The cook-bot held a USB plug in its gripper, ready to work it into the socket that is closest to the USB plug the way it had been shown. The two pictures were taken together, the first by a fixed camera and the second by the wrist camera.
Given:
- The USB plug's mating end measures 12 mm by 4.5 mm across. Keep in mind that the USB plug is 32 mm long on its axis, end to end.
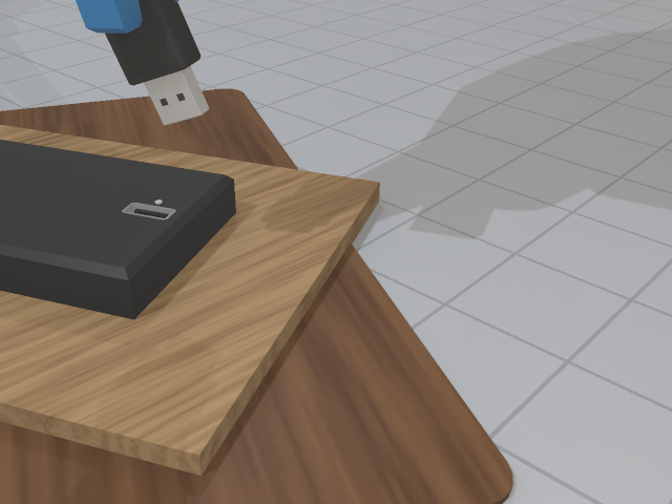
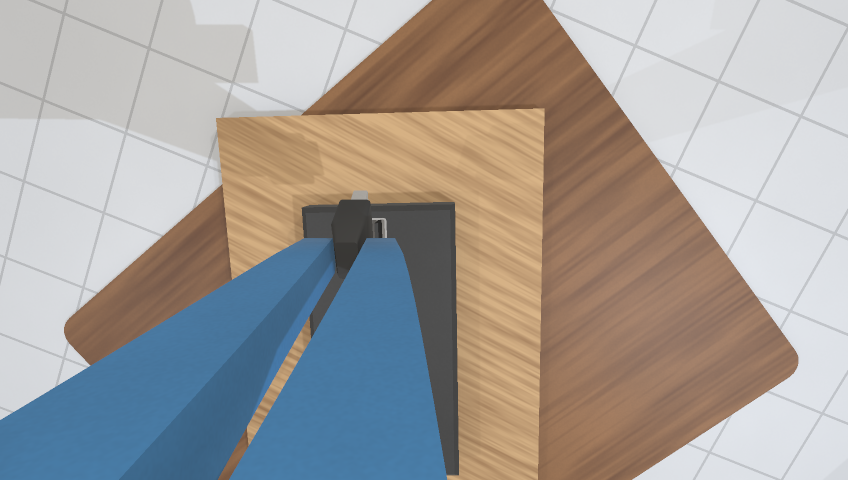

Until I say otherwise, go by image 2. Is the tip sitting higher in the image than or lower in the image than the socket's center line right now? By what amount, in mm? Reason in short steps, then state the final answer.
Tip at (361, 207), socket at (378, 235)
Gap along the axis ≈ 28.3 mm
Pushed straight in, it lands at (374, 200)
Its miss has a component of 35.4 px toward the top of the picture
Scale that way ≈ 2.59 px/mm
Offset = 35.4 / 2.59 = 13.7 mm
Answer: 13.7 mm higher

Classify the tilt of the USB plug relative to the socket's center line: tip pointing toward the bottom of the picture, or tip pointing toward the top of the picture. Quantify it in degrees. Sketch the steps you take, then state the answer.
Tip at (361, 207)
30 mm back along its center line: (348, 257)
If it were straight, that would be at (342, 217)
The difference has a component of 40.9 px toward the bottom of the picture
At about 3.74 px/mm, that's 40.9 / 3.74 = 10.9 mm
Its back end leans asin(10.9 / 30) = 21° that way, so its tip points toward the top of the picture
Answer: 21° up

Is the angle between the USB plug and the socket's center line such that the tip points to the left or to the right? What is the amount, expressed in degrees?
2° left

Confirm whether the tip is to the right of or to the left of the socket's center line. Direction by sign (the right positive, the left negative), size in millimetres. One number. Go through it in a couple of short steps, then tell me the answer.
Tip at (361, 207), socket at (378, 235)
Gap along the axis ≈ 28.3 mm
Pushed straight in, it lands at (374, 200)
Its miss has a component of 3.2 px to the left
Scale that way ≈ 2.59 px/mm
Offset = 3.2 / 2.59 = 1.2 mm
Answer: -1.2

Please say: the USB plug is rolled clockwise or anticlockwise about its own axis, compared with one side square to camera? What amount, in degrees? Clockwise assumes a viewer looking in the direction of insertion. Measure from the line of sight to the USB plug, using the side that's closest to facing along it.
17° anticlockwise
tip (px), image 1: (186, 117)
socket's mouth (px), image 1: (148, 211)
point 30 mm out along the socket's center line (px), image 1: (135, 105)
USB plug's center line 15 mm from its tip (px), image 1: (160, 60)
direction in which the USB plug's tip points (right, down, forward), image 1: [0.34, 0.85, 0.40]
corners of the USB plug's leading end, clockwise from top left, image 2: (353, 190), (367, 190), (370, 223), (356, 223)
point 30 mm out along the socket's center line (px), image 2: (365, 249)
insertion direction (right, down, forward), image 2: [0.03, -0.18, 0.98]
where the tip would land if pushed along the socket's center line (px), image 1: (195, 217)

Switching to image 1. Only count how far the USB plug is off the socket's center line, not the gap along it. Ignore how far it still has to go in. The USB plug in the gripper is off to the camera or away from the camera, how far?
To the camera, 6.3 mm.
